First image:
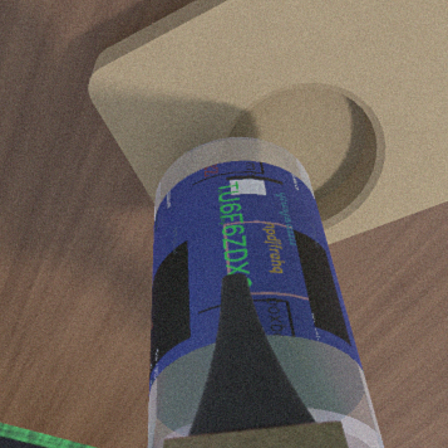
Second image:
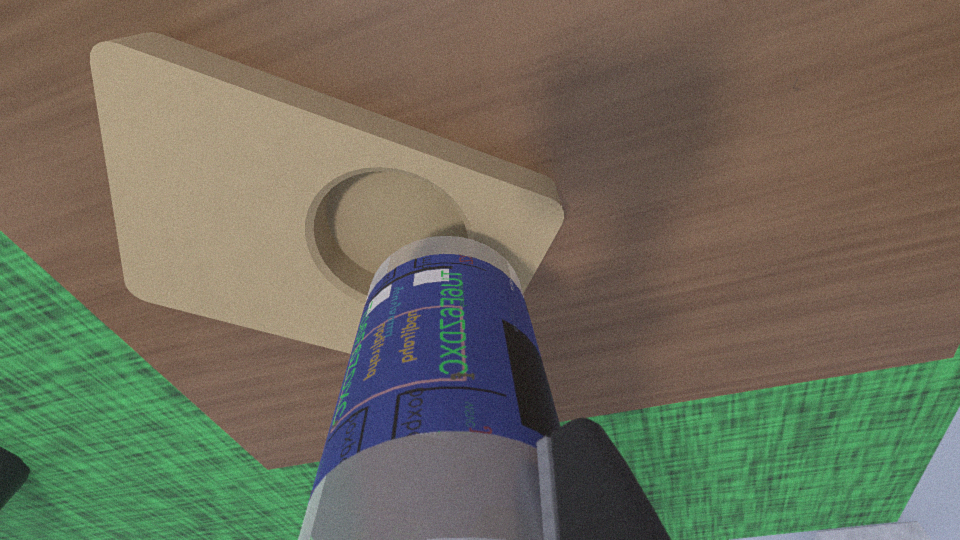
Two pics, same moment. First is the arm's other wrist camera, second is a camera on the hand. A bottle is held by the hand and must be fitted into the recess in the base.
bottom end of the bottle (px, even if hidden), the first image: [232, 200]
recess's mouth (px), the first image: [298, 168]
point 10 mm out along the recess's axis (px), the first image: [304, 184]
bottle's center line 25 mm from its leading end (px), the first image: [239, 260]
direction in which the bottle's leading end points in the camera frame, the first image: [-0.01, -0.75, 0.66]
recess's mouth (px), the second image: [390, 247]
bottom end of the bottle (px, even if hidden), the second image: [446, 301]
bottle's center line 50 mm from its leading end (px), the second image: [447, 439]
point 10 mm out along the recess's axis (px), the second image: [384, 265]
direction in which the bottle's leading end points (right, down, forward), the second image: [-0.07, -0.50, 0.86]
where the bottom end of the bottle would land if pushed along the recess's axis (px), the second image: [449, 278]
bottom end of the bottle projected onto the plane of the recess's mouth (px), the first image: [229, 181]
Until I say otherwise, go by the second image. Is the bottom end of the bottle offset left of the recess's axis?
no
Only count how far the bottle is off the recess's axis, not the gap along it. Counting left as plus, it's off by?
-20.4 mm
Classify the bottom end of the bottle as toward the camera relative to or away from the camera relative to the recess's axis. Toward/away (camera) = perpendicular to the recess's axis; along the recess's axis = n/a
away
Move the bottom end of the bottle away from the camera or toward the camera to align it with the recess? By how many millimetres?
toward, 7.1 mm
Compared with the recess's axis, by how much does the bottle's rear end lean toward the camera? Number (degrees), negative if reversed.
7
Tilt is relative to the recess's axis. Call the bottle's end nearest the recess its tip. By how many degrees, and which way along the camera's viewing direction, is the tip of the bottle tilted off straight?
7° away from the camera
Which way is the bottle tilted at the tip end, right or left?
Left
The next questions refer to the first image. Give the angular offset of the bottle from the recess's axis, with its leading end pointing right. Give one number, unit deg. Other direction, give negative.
2
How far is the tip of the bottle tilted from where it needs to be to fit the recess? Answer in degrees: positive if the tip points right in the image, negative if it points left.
+2°
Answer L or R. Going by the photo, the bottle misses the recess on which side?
L
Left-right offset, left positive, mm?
21.5 mm
